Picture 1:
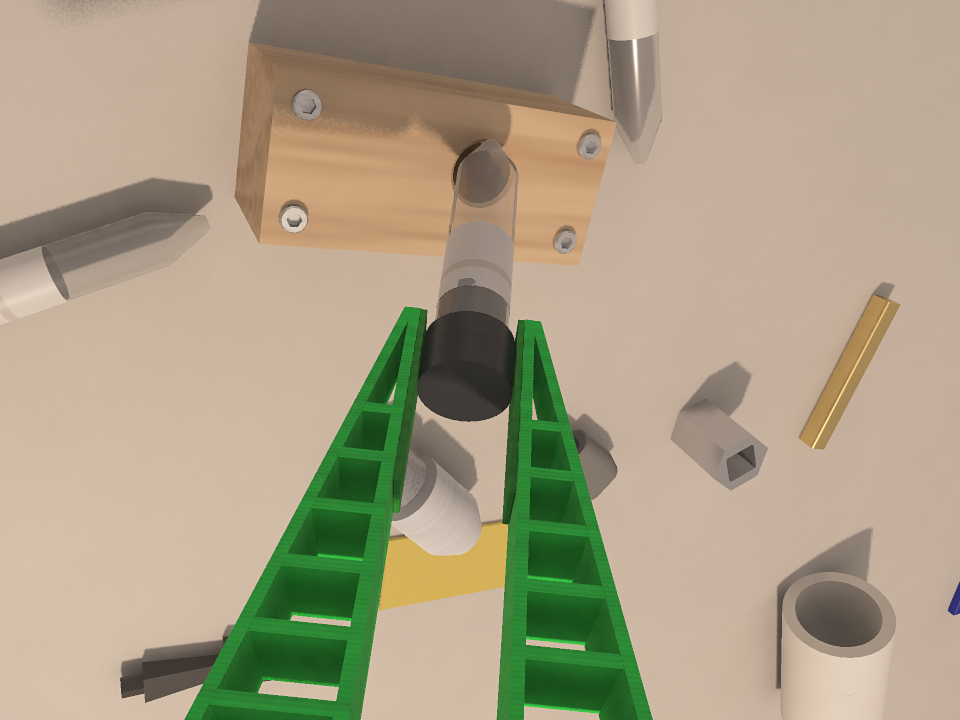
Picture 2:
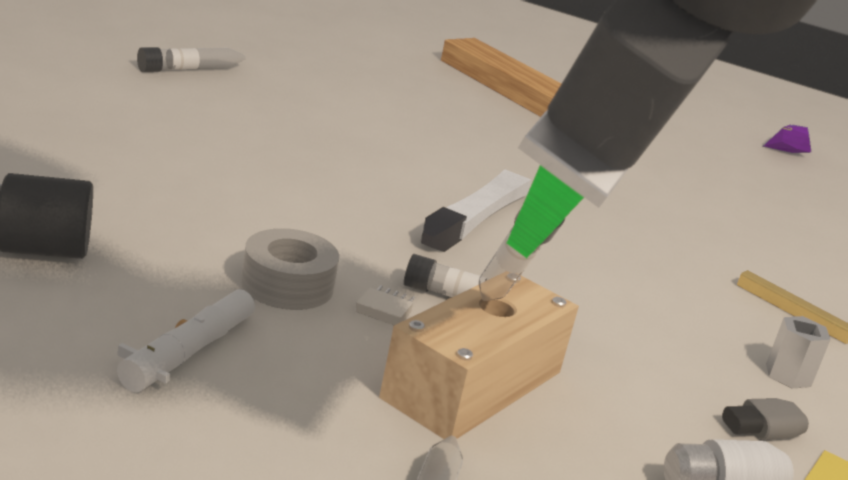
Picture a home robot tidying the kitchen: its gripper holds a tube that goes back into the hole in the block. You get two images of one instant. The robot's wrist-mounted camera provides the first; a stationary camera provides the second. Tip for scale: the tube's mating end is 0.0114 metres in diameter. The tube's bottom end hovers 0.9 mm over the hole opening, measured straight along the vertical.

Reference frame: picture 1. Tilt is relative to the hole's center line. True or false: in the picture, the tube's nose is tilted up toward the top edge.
True

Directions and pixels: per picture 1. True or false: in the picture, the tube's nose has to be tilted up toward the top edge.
False

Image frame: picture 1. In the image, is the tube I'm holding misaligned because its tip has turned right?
Yes

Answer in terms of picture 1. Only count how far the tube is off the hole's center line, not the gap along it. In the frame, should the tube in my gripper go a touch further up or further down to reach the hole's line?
down

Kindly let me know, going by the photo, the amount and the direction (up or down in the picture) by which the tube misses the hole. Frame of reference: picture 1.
Up, 5.8 mm

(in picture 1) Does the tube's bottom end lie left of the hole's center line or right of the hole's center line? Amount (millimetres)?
1.2 mm right

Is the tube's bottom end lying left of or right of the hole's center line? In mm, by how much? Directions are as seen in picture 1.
1.2 mm right
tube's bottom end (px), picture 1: (491, 145)
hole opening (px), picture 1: (483, 174)
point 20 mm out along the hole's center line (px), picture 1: (528, 204)
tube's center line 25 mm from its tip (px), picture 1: (482, 227)
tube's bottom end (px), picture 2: (485, 297)
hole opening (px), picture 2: (497, 306)
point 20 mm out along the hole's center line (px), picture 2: (510, 257)
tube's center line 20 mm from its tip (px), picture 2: (502, 272)
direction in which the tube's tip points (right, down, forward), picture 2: [-0.26, 0.48, 0.84]
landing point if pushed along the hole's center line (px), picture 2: (484, 299)
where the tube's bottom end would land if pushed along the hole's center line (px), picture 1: (489, 143)
